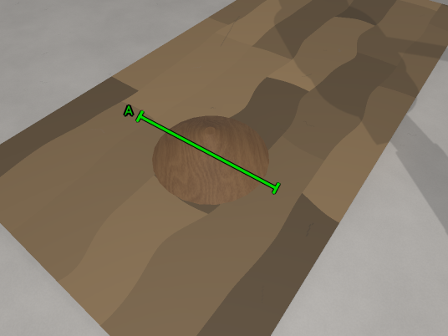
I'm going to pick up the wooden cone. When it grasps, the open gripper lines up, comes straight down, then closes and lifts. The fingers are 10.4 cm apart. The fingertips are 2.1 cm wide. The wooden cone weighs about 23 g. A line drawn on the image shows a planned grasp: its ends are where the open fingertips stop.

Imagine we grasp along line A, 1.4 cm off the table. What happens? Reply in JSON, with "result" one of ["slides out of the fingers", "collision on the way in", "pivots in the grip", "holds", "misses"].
{"result": "slides out of the fingers"}
